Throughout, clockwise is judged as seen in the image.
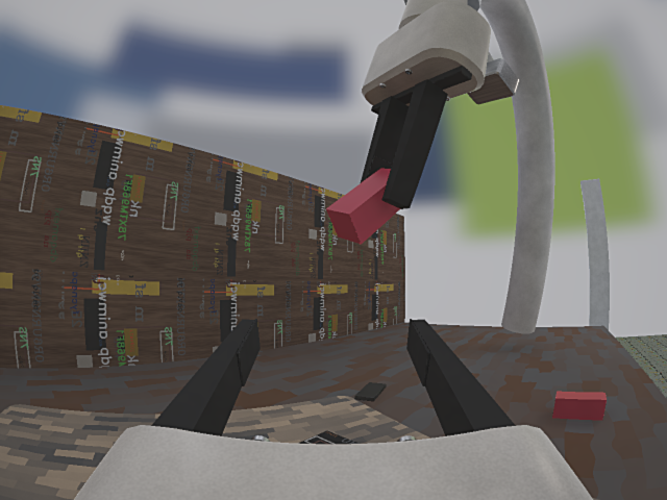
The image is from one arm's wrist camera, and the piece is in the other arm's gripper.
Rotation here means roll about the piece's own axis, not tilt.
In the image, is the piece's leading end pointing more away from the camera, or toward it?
toward
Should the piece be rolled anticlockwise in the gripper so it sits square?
yes
